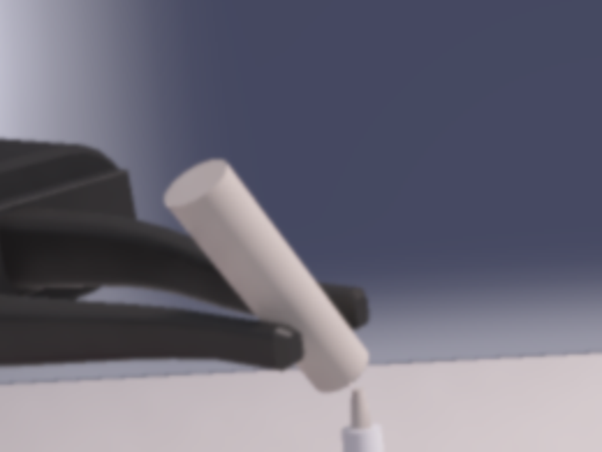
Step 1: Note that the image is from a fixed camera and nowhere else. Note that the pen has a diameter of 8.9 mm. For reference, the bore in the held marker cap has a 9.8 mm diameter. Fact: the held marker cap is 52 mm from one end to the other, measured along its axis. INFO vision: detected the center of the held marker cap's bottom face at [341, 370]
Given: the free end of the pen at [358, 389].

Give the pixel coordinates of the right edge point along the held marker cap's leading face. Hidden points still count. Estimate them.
[369, 356]

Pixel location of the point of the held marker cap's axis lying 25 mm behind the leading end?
[276, 286]

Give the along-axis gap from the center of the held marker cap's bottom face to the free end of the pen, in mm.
4.0

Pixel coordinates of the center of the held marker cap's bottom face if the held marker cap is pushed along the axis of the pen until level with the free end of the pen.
[342, 388]

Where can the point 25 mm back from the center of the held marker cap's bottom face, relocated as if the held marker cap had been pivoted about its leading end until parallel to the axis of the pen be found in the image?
[332, 251]

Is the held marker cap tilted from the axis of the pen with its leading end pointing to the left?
No

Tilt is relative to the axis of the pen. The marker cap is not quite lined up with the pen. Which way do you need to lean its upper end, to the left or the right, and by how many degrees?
To the right, 26°

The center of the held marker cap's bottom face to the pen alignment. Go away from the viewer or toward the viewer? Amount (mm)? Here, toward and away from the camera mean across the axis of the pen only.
Can't tell exactly from this view: probably between 11.0 mm toward and 1.0 mm away. A closer look or another angle would help.

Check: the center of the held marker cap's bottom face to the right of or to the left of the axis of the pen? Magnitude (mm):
3.1 mm left

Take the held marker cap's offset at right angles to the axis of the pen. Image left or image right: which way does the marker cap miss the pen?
Image left

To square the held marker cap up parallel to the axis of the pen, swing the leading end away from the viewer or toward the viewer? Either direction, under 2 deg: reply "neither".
Toward

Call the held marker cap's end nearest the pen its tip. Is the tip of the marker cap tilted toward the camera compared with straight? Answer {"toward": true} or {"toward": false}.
{"toward": false}

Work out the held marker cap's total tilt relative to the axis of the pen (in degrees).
38
